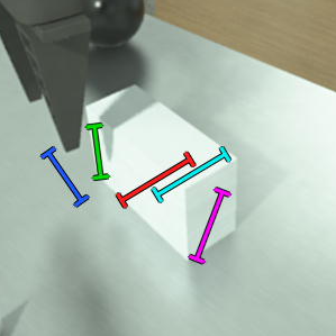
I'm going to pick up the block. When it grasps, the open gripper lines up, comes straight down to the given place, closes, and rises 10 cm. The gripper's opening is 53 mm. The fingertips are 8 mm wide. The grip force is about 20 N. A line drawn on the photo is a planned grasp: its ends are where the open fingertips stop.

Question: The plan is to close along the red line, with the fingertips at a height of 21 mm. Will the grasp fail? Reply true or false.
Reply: false
